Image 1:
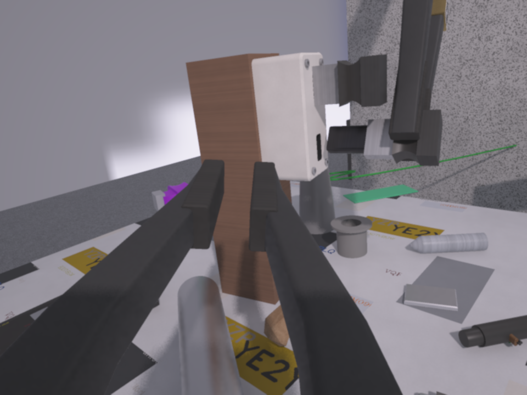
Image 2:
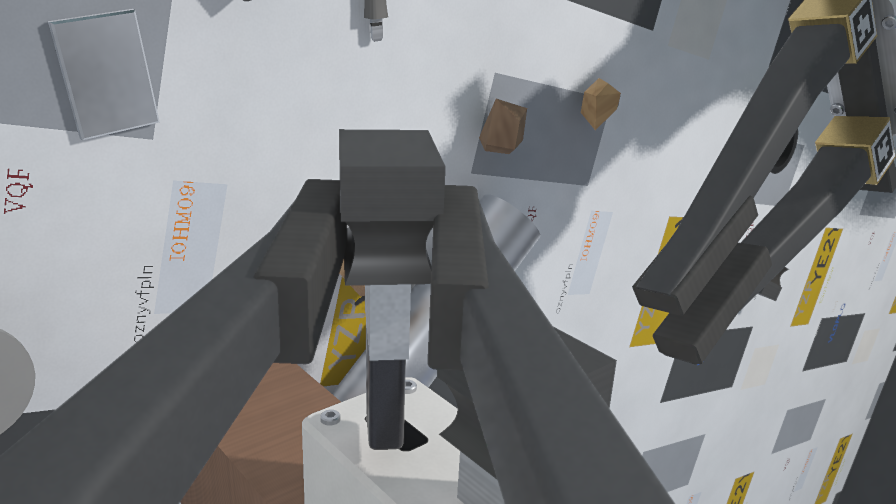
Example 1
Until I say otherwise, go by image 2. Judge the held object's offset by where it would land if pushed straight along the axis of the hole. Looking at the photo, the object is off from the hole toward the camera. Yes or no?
Yes

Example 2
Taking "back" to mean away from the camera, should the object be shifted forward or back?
back

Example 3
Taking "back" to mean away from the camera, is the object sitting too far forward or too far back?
too far forward

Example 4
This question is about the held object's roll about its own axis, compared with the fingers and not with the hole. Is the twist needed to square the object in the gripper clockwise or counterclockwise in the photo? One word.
clockwise

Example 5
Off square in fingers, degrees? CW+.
-8°

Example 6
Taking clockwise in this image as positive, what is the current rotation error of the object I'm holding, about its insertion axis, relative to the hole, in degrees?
+32°

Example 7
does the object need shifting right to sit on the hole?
yes

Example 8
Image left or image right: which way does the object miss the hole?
Image left
